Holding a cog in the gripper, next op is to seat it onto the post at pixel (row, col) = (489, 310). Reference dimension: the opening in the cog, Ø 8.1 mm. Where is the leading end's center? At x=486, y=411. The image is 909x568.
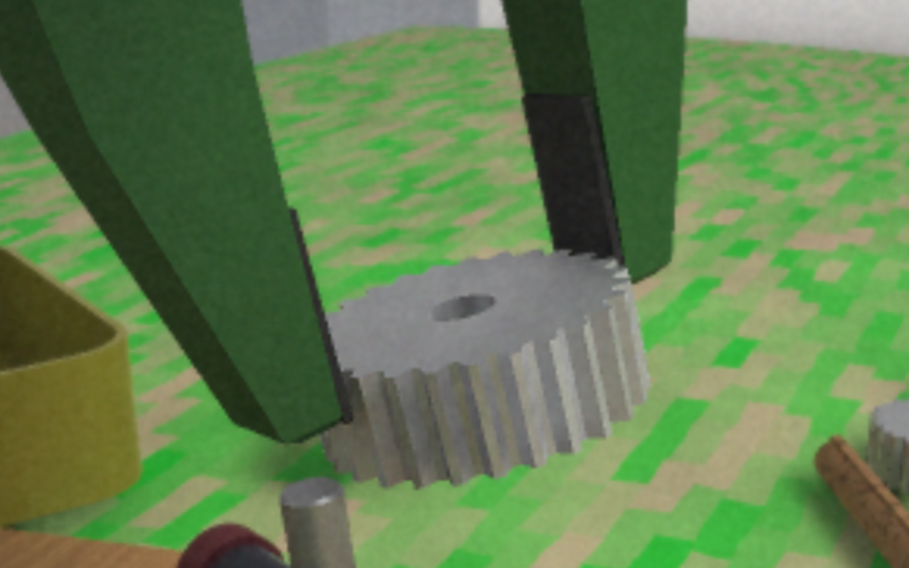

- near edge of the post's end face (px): x=310, y=501
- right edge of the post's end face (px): x=339, y=485
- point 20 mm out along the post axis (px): x=284, y=322
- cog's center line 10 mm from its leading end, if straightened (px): x=478, y=331
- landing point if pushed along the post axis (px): x=488, y=431
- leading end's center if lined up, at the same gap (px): x=307, y=468

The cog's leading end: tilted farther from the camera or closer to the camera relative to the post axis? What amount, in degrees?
farther, 1°

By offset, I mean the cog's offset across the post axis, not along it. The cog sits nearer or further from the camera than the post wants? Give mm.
Further, 10.5 mm.

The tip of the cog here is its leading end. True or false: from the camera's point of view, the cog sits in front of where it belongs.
False

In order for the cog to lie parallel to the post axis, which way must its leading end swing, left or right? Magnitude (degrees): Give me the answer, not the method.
left, 7°

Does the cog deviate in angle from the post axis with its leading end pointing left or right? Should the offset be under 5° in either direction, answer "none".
right
